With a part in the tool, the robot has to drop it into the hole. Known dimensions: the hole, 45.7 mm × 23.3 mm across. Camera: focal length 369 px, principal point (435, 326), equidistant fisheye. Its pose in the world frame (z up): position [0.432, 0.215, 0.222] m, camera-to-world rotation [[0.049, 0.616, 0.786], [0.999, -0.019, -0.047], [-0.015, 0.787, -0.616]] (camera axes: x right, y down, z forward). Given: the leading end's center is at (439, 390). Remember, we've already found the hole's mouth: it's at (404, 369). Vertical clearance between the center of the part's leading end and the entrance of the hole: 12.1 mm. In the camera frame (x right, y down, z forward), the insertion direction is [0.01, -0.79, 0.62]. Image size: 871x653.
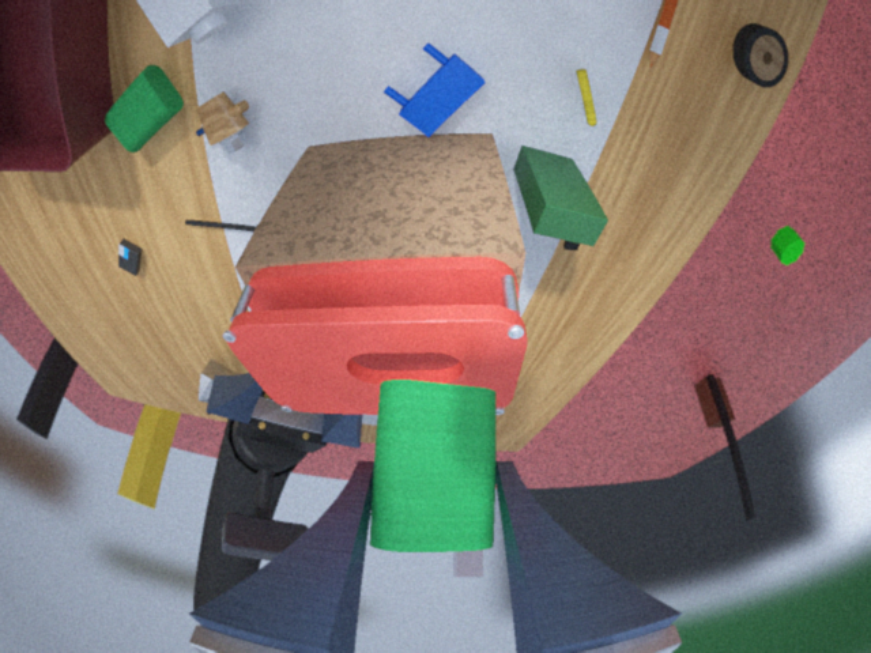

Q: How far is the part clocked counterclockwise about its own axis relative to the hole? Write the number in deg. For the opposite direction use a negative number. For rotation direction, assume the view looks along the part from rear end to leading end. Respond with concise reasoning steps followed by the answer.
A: Across its leading end, its midline runs from (381, 383) to (493, 395)
Matched to the hole, that would run from (381, 388) to (498, 391)
So it's rolled about 19° clockwise
Final answer: -19

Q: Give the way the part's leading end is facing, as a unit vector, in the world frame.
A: [-0.26, 0.04, -0.97]

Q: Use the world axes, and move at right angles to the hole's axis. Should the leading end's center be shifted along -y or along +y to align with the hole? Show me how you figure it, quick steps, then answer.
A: Move right ≈ -13.1 mm, along [0.10, 0.99, 0.00]
Move farther from the camera ≈ 7.2 mm, along [0.99, -0.10, 0.00]
y: -13.1 × 0.99 + 7.2 × -0.1 = -13.7 mm
Final answer: -y

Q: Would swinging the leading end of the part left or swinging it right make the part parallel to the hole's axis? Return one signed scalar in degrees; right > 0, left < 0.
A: -1

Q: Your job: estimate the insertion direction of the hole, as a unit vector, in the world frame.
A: [0.00, 0.00, -1.00]

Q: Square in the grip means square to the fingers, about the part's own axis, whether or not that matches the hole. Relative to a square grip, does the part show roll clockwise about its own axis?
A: yes

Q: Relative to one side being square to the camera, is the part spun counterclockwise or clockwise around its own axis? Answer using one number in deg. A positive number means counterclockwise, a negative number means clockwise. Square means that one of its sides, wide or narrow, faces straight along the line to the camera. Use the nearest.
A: -16

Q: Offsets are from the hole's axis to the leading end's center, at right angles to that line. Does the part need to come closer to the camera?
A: No.

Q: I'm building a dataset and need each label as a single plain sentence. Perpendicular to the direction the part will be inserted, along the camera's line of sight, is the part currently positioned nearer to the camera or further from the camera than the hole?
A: It is positioned nearer to the camera.

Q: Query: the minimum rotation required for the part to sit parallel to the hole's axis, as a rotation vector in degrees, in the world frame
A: [-2, -15, 0]

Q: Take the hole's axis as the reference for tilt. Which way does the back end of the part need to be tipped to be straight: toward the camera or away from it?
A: The back end needs to be tipped toward the camera.

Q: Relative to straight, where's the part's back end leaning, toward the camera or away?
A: It's leaning away from the camera.

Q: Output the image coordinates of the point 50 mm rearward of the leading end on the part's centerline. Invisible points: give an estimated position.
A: (433, 533)

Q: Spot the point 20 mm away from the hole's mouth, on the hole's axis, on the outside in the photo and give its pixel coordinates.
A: (401, 417)

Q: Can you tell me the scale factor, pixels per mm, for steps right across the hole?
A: 2.6

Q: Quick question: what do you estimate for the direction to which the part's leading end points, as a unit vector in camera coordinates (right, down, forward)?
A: [0.04, -0.92, 0.39]

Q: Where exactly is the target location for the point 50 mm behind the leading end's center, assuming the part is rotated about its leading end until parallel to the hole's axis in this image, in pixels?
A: (437, 534)

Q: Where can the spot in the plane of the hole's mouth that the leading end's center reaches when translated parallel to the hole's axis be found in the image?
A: (439, 361)

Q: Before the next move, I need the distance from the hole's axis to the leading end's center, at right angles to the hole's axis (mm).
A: 14.9 mm
